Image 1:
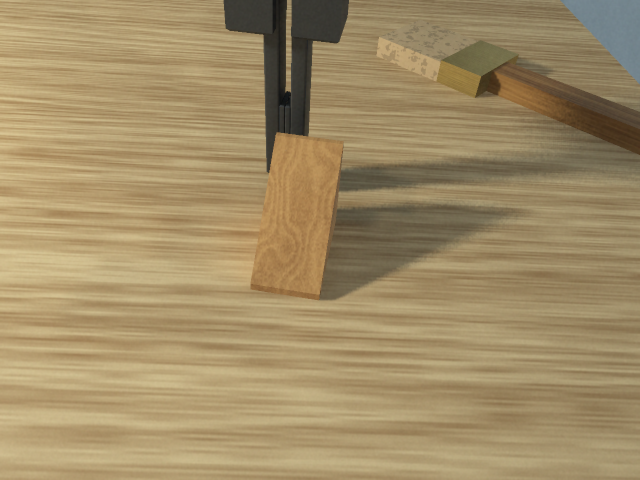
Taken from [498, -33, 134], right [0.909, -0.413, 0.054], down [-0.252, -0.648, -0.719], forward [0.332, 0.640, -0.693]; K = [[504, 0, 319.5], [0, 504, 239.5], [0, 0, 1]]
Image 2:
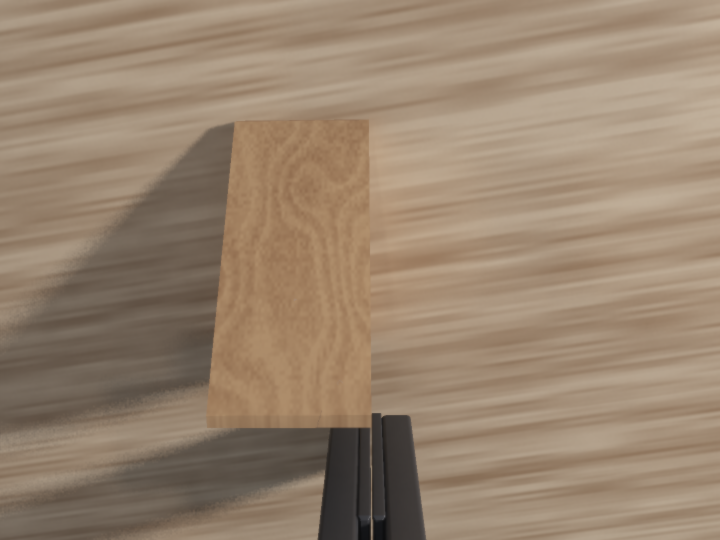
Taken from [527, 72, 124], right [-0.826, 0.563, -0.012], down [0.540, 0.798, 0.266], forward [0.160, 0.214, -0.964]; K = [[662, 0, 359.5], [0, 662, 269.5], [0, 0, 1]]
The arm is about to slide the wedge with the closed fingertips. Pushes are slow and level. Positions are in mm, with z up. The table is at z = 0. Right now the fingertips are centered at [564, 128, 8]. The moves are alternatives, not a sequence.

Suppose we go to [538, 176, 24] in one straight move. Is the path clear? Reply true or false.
true

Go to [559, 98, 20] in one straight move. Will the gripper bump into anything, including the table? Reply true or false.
true

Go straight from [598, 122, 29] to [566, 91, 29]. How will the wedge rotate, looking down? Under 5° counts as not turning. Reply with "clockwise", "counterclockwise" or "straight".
clockwise

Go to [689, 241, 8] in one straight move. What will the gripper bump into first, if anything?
The paintbrush

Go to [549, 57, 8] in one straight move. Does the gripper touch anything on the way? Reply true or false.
true

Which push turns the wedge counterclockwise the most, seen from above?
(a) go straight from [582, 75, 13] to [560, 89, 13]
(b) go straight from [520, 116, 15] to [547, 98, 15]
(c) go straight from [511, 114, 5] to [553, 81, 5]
(c)
